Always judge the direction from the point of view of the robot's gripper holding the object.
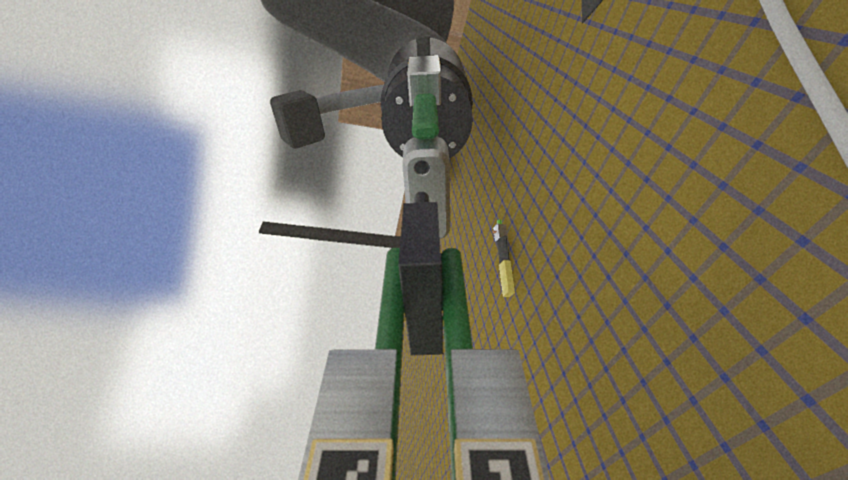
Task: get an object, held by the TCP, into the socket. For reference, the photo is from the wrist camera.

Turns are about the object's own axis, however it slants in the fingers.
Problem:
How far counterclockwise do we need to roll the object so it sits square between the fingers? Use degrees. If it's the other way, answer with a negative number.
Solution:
-2.9
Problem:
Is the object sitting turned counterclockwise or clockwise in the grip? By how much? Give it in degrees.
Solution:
2.9° counterclockwise
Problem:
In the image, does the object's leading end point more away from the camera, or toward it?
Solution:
Away
